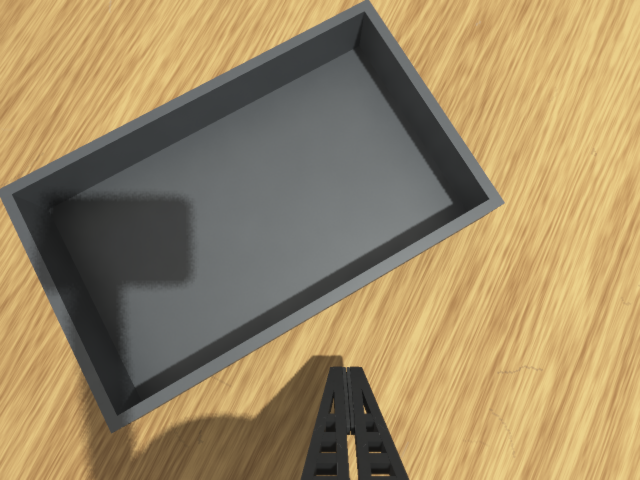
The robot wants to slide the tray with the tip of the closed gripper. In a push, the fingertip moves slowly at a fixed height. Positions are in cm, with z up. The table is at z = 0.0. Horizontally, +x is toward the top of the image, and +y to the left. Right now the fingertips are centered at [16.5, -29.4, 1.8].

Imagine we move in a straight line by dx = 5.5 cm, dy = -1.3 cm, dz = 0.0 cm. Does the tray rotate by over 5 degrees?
Yes.
